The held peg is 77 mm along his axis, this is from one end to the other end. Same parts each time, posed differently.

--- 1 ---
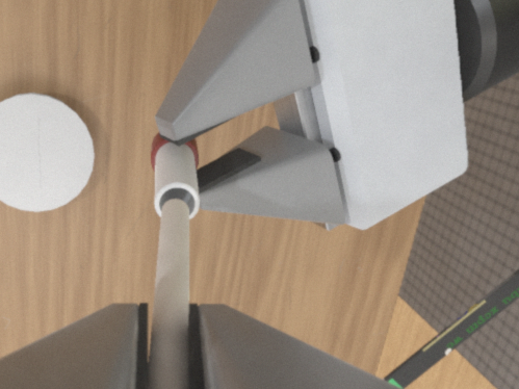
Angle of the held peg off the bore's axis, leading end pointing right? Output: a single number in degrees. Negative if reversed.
2

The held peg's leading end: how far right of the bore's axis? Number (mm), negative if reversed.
-0.6
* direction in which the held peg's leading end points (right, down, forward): [0.04, -0.55, 0.84]

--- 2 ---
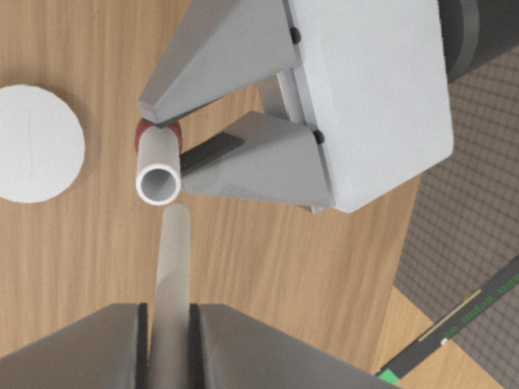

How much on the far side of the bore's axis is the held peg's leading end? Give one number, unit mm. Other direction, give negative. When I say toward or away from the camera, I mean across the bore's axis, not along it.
5.9

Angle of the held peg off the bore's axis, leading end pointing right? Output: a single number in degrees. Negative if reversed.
3

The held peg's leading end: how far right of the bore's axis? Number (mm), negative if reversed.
4.9
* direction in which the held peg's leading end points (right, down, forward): [0.05, -0.53, 0.85]

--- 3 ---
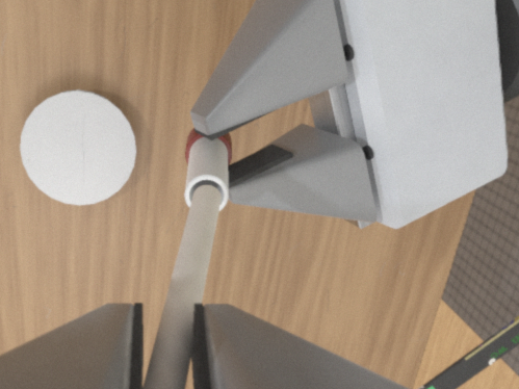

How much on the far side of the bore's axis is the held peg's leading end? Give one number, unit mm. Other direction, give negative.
-5.1

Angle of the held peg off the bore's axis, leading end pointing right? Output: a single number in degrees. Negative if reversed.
5

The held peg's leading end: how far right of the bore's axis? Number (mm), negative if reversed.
0.2
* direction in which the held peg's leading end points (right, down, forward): [0.17, -0.61, 0.77]

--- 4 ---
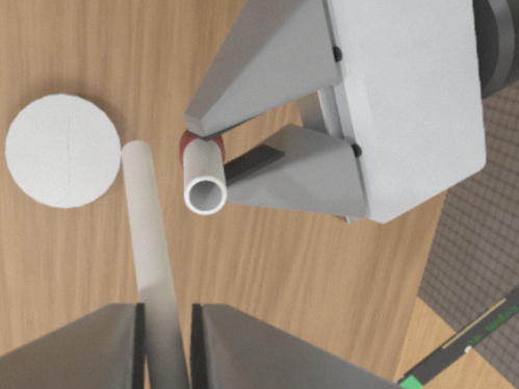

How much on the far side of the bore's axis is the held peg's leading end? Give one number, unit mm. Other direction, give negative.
-20.6

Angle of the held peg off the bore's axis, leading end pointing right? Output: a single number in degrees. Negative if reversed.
-9

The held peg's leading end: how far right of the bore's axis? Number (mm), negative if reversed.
-19.6
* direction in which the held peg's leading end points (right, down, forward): [-0.12, -0.79, 0.60]

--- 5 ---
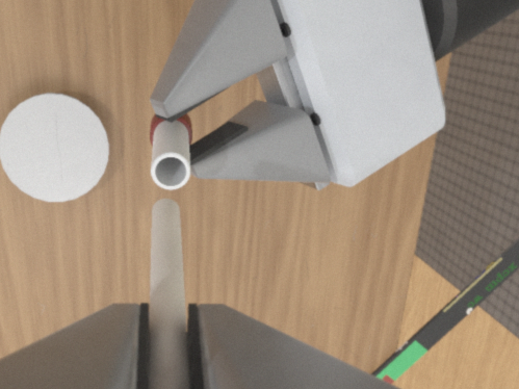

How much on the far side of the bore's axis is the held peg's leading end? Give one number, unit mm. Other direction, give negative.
-2.0

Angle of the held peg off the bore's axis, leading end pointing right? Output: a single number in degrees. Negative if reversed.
-1

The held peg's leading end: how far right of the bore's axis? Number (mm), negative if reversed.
-1.3
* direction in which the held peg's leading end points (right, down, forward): [0.00, -0.55, 0.84]

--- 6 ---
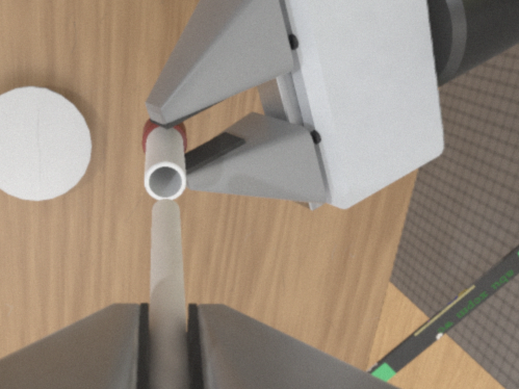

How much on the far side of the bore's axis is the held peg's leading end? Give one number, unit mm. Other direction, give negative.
0.0

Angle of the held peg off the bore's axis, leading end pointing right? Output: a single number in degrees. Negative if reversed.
0

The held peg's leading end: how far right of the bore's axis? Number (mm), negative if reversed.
0.0
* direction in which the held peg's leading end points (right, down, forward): [0.00, -0.55, 0.84]
